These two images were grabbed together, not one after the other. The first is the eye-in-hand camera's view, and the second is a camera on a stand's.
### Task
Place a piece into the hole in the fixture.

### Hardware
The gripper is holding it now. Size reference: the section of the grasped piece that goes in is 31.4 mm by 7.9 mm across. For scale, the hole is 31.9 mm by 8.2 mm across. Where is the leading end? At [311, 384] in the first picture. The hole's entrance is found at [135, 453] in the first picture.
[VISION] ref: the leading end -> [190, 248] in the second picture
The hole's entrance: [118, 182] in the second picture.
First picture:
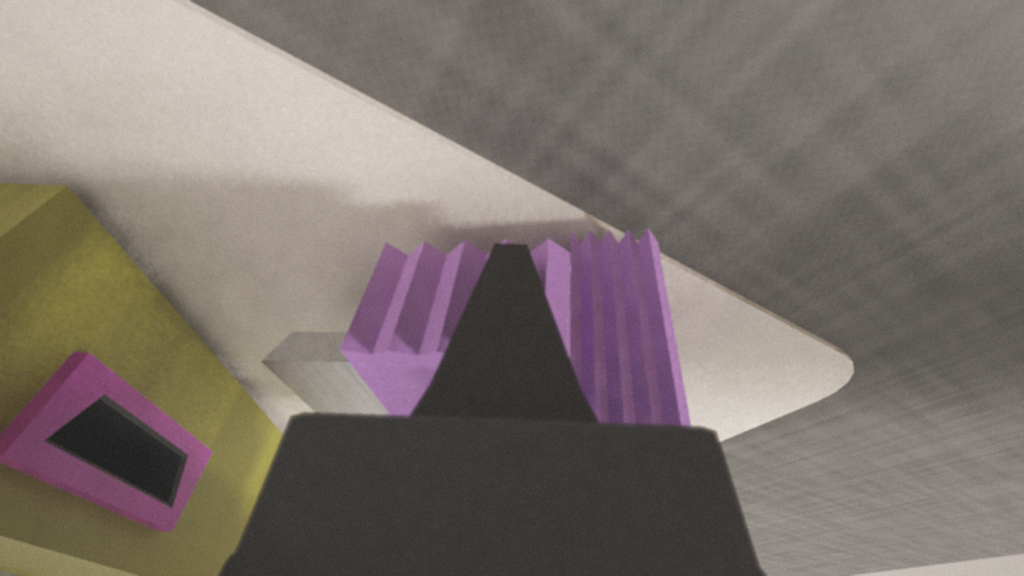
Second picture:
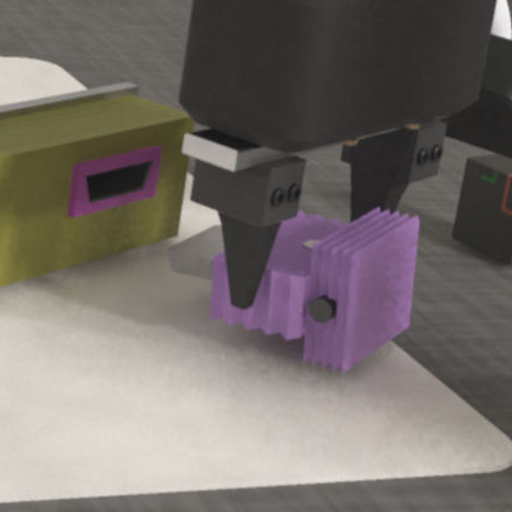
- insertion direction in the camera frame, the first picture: [-1.00, -0.04, -0.01]
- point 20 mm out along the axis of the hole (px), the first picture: [244, 456]
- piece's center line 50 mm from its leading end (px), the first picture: [561, 393]
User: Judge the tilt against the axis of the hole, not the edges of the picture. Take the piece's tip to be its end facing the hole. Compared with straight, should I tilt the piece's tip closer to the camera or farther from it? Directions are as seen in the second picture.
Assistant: Farther from the camera.
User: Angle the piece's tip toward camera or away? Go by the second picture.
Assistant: away
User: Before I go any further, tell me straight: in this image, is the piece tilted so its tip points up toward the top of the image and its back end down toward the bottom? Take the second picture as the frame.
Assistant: No
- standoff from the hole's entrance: 28.8 mm
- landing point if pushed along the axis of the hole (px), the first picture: [167, 379]
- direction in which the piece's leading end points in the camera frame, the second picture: [-0.85, -0.20, 0.48]
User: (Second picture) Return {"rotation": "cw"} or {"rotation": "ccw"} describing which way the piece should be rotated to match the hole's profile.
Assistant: {"rotation": "cw"}
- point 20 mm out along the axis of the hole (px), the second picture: [167, 200]
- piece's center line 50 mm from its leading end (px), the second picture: [336, 282]
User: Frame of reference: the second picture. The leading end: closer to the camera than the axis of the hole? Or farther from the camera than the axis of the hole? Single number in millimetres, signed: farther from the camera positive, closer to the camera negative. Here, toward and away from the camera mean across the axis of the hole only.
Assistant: 8.3
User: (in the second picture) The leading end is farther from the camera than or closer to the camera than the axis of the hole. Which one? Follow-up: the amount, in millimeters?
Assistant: farther, 8.3 mm
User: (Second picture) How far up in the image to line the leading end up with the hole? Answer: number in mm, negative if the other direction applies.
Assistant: 11.1
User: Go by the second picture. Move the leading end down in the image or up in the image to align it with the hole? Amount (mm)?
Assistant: up, 11.1 mm
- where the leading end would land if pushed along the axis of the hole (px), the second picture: [120, 220]
